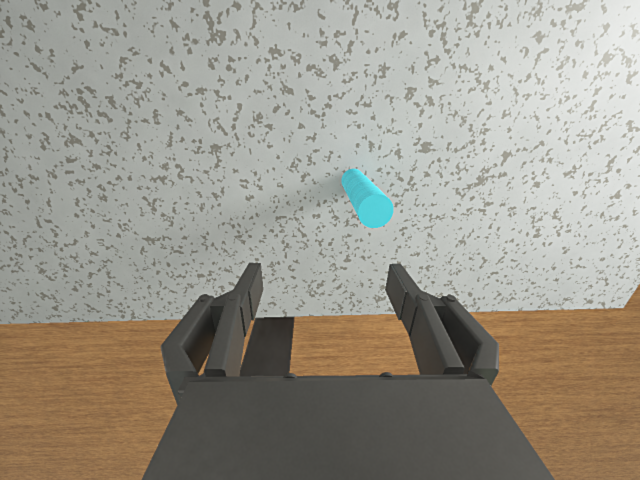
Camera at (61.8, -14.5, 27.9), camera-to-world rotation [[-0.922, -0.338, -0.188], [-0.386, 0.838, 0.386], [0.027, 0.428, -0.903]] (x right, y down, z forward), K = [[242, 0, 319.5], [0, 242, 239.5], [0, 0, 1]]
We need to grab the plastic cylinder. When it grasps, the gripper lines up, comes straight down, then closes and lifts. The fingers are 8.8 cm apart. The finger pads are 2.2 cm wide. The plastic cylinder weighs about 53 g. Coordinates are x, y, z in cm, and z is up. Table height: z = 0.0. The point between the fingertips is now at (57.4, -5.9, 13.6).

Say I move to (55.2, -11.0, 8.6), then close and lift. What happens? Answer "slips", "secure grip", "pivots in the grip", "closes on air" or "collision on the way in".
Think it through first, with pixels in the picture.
Open fingertips: (318, 202) and (423, 203)
Their height above the table: 8.6 cm
Way in: clear.
The fingers overlap it by 2.6 cm from their tips.
Width at the pads: 2.5 cm
Once gripped, the pads press on it head-on.
Weight: about 53 g
Center of mass: (361, 192), 0.1 cm horizontally from the middle of where it's gripped
The pads can hold that.
Answer: secure grip
